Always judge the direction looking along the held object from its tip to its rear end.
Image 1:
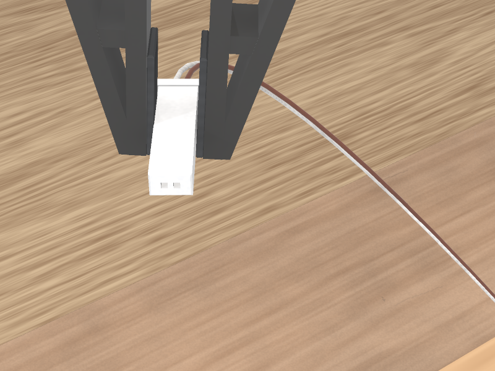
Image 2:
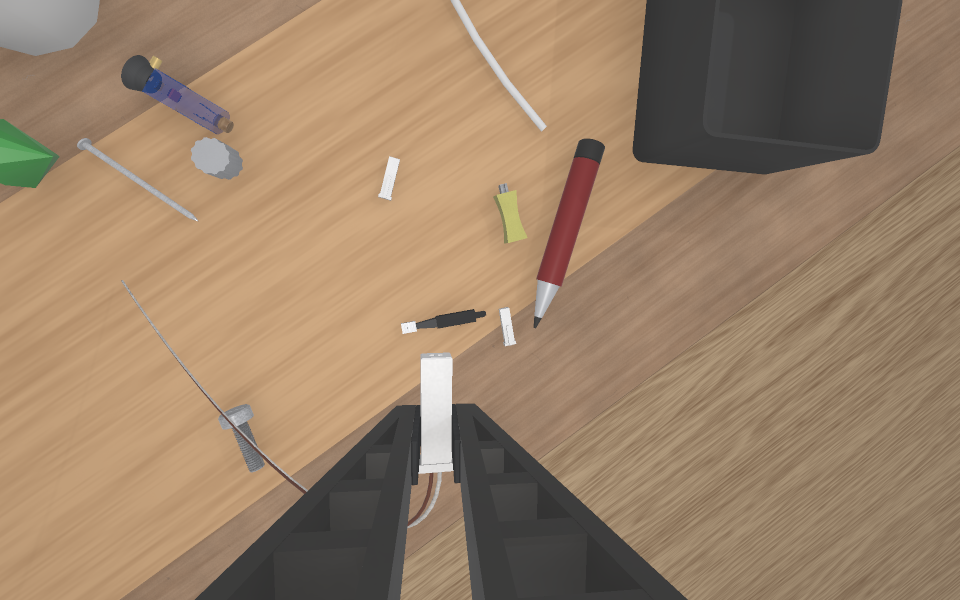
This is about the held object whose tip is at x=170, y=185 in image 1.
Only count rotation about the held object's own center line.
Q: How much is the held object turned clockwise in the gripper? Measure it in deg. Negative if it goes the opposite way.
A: -4
